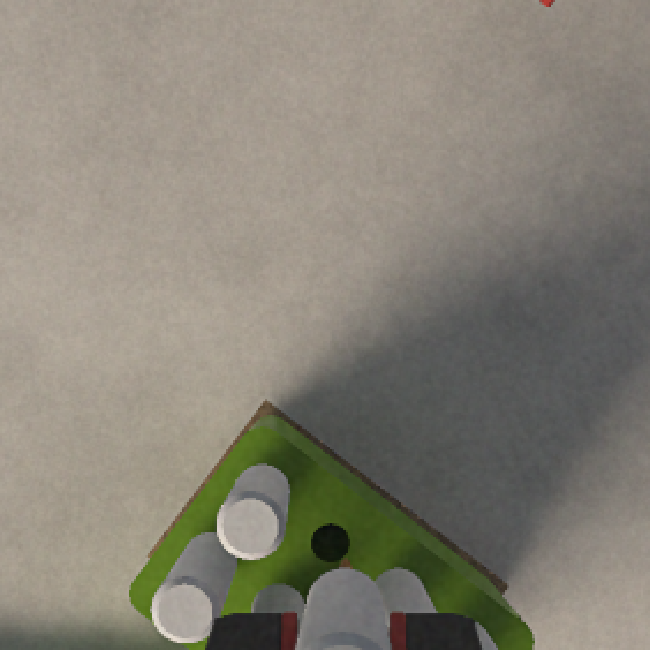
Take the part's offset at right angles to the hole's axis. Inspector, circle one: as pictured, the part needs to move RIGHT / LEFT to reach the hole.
Left

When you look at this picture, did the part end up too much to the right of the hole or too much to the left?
right

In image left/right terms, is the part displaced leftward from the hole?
No

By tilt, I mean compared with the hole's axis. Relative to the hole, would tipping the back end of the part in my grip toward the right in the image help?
Yes

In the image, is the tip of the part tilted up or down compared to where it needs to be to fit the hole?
down

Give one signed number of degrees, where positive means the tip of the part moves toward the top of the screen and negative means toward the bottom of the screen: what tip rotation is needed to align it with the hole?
2

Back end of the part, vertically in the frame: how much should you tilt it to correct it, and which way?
2°, down
